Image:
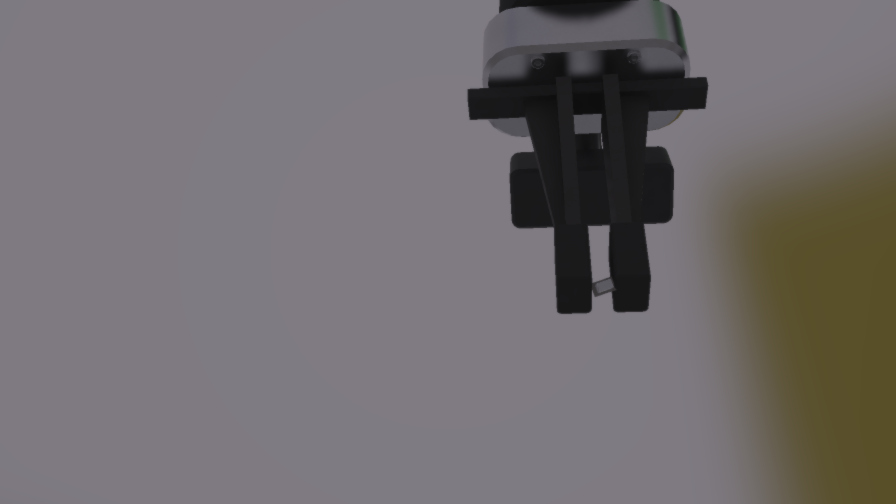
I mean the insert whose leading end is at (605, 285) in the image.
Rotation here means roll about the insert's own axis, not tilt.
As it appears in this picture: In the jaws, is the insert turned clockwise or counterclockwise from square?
Counterclockwise
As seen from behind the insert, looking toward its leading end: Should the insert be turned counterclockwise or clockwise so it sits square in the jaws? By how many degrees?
18° counterclockwise
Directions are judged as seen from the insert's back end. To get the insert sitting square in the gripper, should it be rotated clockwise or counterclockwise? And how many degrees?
18° counterclockwise
